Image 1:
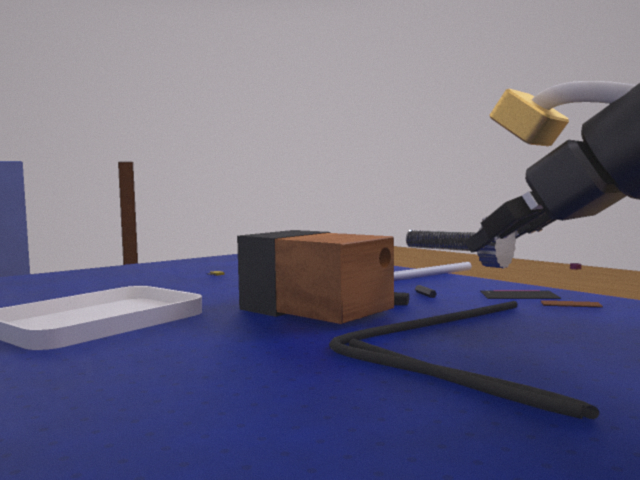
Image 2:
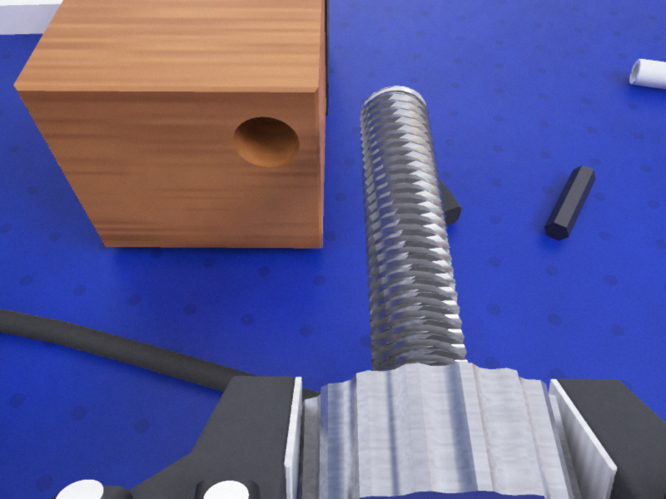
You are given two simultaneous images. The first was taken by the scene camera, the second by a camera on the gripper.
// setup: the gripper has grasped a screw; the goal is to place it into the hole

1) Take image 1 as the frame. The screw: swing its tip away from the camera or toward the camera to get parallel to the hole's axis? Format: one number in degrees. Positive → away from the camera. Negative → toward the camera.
0

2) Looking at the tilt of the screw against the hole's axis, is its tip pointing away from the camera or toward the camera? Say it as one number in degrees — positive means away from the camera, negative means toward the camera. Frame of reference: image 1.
0

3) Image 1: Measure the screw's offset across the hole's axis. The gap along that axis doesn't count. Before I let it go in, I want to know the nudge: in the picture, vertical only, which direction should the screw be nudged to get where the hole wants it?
Down

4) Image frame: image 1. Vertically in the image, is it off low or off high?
High

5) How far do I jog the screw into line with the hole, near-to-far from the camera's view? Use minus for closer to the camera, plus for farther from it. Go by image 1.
-29.3 mm

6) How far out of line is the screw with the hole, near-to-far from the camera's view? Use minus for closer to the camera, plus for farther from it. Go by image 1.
+29.3 mm
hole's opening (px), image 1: (385, 257)
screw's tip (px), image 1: (410, 238)
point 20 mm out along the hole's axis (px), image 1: (405, 259)
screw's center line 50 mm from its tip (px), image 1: (462, 241)
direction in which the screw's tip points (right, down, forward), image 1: [-0.75, -0.05, 0.66]
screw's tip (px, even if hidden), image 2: (393, 112)
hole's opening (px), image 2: (266, 143)
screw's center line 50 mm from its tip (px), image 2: (412, 295)
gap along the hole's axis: 4.6 mm
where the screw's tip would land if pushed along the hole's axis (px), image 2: (392, 100)
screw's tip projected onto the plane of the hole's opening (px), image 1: (405, 238)
